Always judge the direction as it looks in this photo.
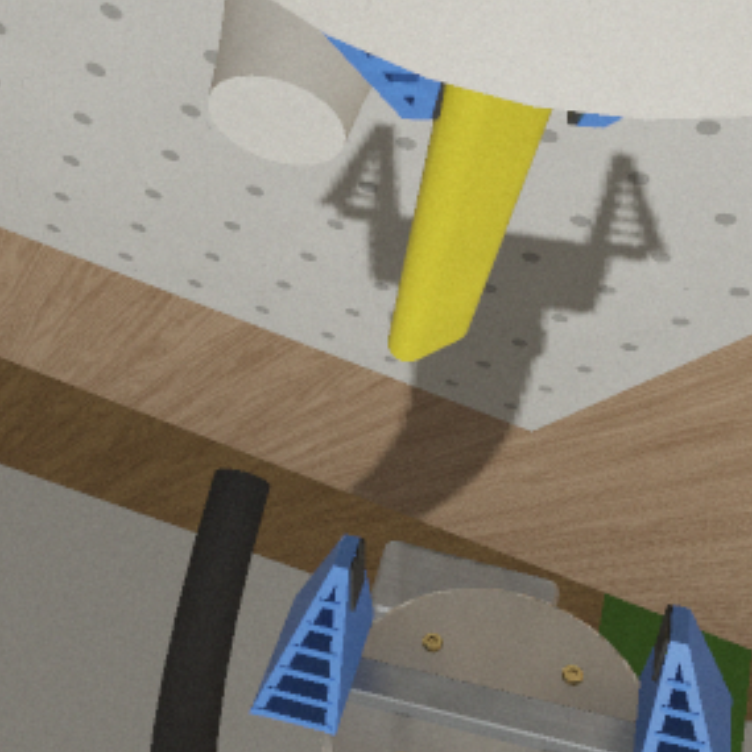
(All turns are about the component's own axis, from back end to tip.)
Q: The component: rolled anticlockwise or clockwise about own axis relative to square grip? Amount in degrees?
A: 30° anticlockwise
